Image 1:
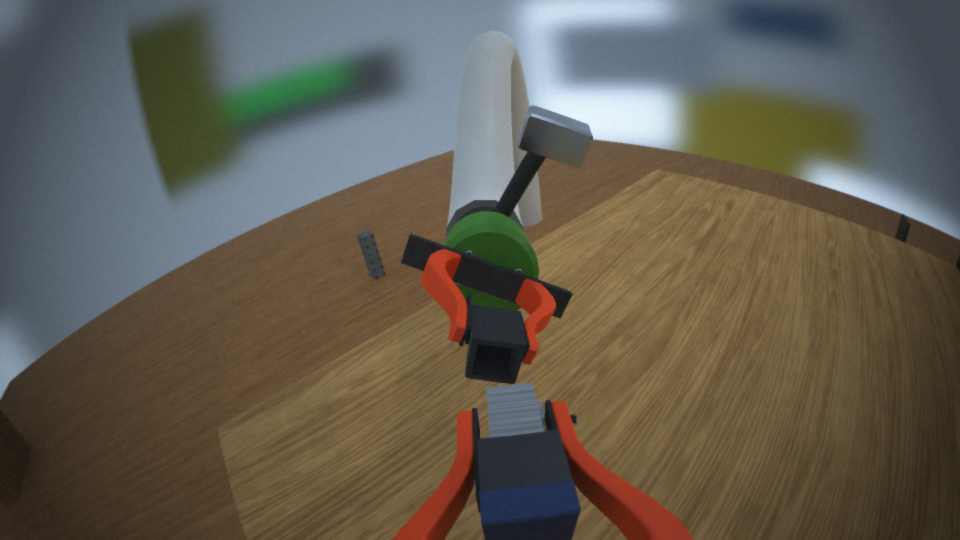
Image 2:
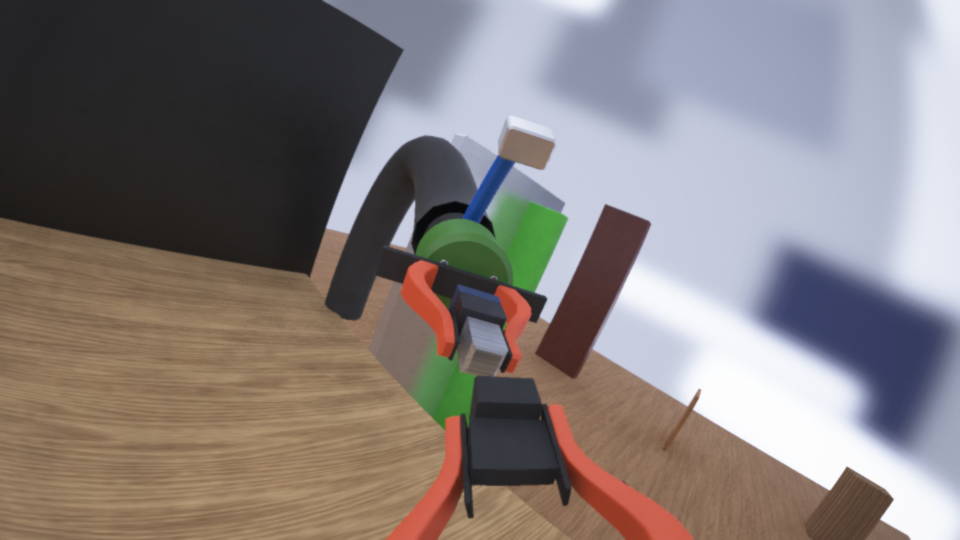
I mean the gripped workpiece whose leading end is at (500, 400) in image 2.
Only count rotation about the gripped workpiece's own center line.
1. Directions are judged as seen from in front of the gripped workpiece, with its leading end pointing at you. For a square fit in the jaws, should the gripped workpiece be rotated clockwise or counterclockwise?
Clockwise
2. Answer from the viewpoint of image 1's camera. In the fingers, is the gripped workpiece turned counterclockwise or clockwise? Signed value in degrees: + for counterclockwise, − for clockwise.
12
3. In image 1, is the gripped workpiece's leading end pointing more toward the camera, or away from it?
Toward
